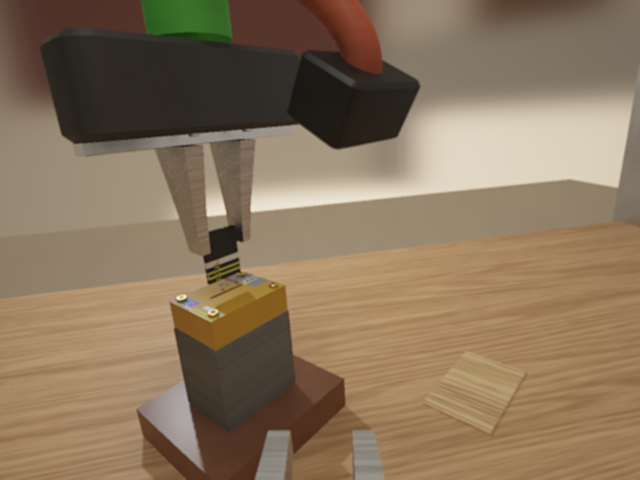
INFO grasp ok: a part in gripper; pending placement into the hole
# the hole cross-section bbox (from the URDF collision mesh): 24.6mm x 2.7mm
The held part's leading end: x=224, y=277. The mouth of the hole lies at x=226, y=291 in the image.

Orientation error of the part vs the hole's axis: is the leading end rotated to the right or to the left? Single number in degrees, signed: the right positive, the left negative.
0
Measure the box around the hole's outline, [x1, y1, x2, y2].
[209, 284, 243, 299]
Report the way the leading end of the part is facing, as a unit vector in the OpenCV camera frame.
[0.06, 0.95, 0.31]
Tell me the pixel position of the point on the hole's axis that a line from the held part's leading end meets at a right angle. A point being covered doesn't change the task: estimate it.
x=224, y=277
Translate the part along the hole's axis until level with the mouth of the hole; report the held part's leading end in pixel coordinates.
x=226, y=291
